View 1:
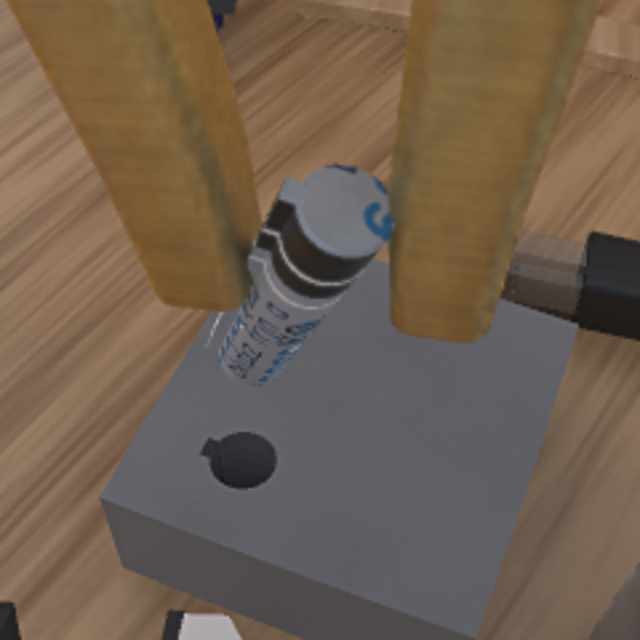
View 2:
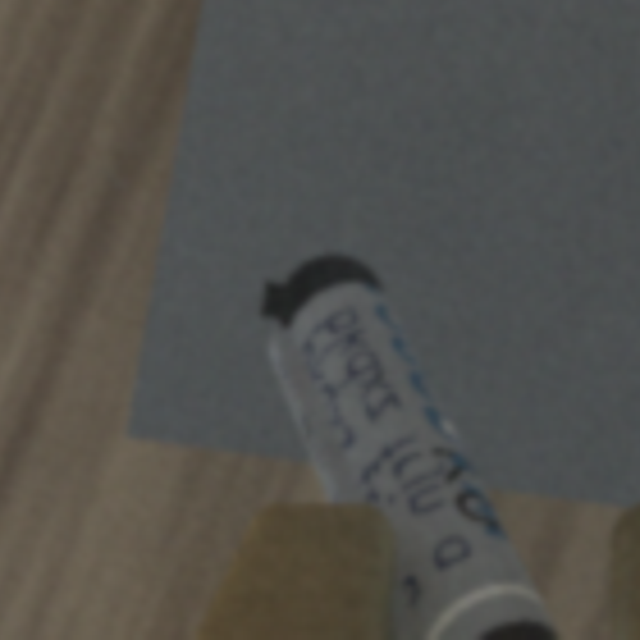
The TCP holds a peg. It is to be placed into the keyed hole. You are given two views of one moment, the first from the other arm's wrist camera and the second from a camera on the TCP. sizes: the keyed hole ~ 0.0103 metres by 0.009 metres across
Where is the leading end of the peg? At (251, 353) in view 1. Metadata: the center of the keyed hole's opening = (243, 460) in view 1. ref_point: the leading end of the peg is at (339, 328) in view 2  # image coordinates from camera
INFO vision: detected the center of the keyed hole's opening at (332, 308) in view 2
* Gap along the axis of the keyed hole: 17.4 mm

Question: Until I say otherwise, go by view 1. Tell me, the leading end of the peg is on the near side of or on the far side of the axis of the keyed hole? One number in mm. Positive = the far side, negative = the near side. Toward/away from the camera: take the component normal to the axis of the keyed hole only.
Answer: 3.8

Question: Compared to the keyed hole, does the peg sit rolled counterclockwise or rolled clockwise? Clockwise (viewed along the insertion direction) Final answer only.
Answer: Counterclockwise

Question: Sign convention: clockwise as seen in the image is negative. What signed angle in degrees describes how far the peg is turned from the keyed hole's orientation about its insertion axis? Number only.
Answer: 10
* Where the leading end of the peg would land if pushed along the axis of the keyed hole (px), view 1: (255, 435)
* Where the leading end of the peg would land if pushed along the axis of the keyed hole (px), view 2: (340, 257)

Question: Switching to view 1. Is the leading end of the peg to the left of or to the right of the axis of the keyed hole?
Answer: Right

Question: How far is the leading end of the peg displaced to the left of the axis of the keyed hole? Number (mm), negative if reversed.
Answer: -1.9

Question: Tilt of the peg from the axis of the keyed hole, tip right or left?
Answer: Left

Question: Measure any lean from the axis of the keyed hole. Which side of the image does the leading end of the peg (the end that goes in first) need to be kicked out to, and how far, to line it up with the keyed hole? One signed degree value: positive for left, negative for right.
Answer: -10°
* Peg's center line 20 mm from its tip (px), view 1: (285, 301)

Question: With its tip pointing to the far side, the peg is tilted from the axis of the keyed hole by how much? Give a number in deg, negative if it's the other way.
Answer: 24
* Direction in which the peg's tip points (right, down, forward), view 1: [-0.24, 0.17, 0.95]
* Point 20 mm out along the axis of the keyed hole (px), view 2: (330, 398)
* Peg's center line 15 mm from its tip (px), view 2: (404, 467)
